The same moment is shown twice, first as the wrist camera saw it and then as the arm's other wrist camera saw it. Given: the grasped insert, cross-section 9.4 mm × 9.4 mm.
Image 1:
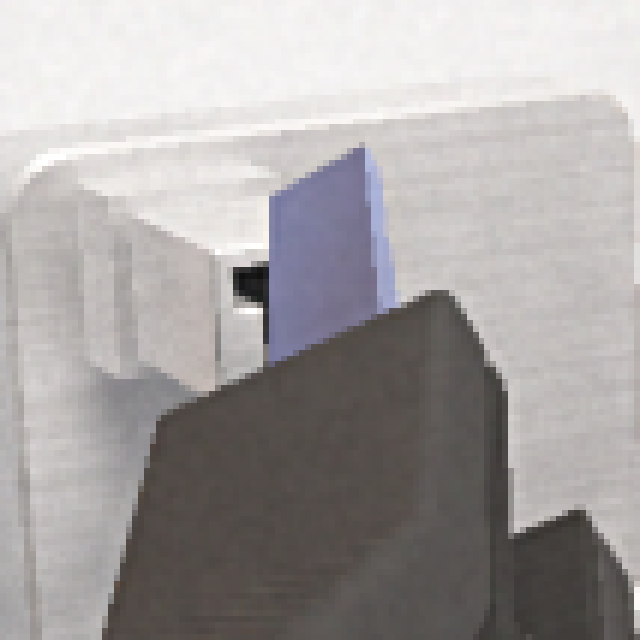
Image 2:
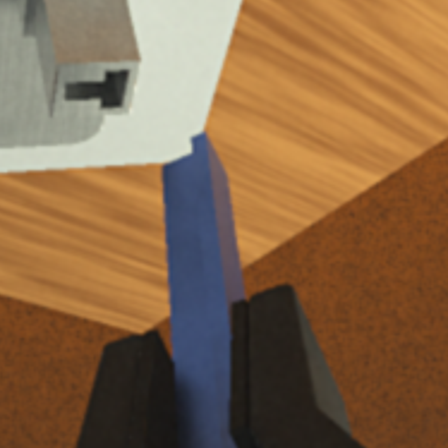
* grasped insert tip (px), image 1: (343, 213)
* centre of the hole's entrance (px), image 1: (289, 316)
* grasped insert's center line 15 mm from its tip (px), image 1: (349, 286)
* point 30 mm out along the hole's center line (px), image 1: (441, 386)
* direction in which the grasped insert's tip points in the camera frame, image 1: [-0.04, -0.43, 0.90]
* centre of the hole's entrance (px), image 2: (95, 91)
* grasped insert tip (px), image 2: (191, 163)
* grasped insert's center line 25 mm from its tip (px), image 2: (199, 244)
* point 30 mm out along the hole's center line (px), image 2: (124, 235)
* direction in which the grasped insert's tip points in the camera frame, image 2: [-0.06, -0.57, 0.82]
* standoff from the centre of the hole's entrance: 18.6 mm
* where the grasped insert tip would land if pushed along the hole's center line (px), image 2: (170, 78)
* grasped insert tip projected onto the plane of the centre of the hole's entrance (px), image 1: (254, 181)

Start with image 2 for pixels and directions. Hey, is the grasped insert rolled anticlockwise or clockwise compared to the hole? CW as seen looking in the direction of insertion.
anticlockwise

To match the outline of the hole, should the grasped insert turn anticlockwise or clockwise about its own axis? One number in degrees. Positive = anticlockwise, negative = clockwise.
-31

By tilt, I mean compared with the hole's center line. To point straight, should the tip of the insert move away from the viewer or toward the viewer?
toward

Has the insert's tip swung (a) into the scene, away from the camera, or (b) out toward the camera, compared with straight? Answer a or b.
a

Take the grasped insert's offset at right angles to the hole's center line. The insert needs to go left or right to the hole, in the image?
Left

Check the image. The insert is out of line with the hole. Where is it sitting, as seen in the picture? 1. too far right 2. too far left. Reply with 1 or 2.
1

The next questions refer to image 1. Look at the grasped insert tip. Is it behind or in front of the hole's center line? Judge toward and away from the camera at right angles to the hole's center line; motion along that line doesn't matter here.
in front

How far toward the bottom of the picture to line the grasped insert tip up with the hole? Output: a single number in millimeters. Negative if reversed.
10.4
